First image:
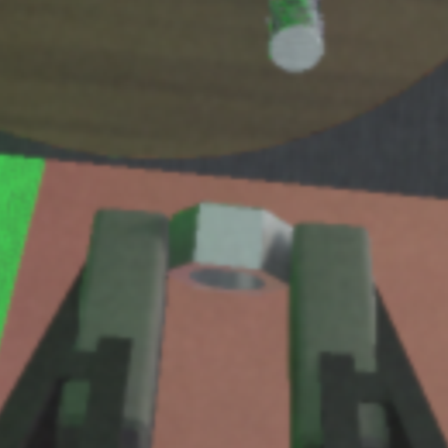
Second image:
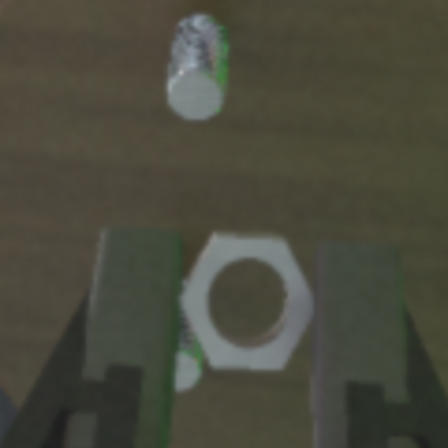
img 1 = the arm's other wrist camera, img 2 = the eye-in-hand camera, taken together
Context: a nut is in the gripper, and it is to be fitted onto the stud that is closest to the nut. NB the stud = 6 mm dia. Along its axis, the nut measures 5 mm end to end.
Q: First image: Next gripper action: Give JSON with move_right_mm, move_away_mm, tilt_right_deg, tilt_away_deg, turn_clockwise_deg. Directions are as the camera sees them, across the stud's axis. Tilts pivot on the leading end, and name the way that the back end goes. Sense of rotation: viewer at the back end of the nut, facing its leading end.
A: {"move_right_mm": 6.0, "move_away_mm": 0.1, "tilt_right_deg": 4, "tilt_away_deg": -35, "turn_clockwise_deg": 0}

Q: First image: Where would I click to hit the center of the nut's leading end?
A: [232, 219]

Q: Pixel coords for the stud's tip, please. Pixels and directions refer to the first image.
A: [295, 49]

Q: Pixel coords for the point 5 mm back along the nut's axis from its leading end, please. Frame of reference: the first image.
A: [227, 278]

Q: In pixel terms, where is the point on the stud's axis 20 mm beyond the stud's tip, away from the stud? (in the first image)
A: [298, 172]

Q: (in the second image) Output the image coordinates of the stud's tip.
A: [195, 96]

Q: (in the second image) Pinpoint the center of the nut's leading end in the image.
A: [246, 294]

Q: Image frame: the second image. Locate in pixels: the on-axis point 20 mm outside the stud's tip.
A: [180, 233]

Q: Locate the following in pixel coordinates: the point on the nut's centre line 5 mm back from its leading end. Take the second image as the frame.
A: [248, 302]

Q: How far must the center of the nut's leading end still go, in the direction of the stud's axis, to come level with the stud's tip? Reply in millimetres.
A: 26.8 mm

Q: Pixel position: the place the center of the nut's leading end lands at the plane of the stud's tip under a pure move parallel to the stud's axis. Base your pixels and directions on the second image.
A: [255, 99]

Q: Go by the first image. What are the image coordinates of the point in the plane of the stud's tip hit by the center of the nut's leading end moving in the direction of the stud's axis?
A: [239, 46]
